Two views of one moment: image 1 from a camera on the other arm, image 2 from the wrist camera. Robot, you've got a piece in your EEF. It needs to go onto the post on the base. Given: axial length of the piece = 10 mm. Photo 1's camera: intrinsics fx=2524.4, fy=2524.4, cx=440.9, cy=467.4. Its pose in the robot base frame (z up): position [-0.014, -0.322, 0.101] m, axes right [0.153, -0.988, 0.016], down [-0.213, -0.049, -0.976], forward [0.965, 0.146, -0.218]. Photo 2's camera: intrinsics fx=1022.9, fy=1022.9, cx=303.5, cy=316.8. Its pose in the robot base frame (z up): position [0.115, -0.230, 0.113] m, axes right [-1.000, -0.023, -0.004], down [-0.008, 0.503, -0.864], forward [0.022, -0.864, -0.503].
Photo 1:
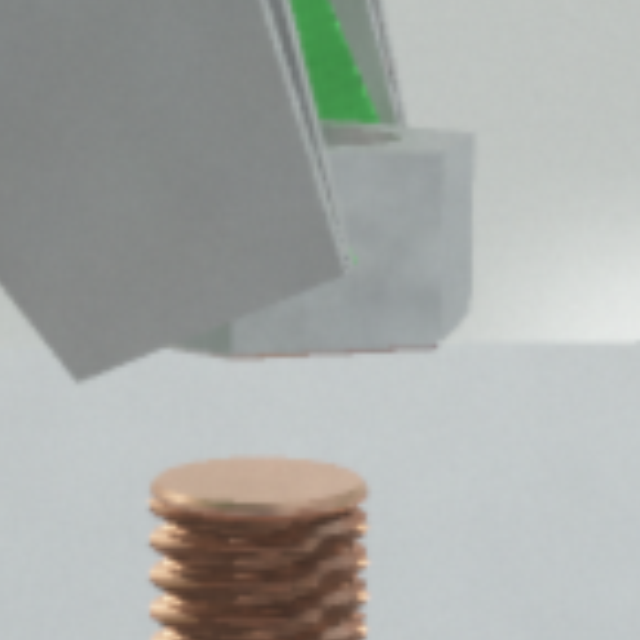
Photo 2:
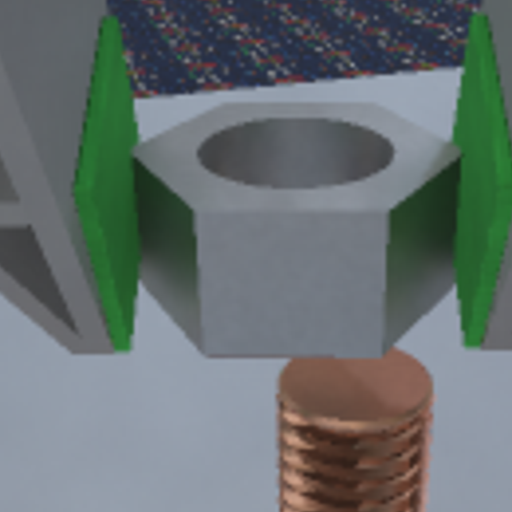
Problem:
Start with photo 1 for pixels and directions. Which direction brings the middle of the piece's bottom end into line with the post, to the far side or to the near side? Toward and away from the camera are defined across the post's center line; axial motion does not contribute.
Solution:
Near side
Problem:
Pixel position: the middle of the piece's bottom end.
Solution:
(279, 325)
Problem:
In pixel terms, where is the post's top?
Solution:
(259, 478)
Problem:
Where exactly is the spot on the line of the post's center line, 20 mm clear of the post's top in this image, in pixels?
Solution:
(259, 98)
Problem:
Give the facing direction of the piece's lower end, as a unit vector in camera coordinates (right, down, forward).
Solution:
[-0.02, 0.98, 0.22]
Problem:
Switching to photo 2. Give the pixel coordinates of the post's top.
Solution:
(355, 378)
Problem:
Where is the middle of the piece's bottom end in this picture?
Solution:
(297, 287)
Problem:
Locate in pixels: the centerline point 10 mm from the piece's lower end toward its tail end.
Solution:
(296, 153)
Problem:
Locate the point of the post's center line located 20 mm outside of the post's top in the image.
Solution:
(361, 117)
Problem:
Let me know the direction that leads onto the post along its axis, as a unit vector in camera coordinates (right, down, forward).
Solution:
[0.00, 0.86, 0.50]
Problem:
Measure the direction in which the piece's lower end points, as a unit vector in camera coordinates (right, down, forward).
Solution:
[0.00, 0.86, 0.50]
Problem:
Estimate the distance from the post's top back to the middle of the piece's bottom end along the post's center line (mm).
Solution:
7.5
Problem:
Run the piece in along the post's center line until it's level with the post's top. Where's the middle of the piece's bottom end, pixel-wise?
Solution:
(298, 376)
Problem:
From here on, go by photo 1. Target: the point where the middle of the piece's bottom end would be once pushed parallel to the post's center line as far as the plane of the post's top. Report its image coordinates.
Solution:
(279, 462)
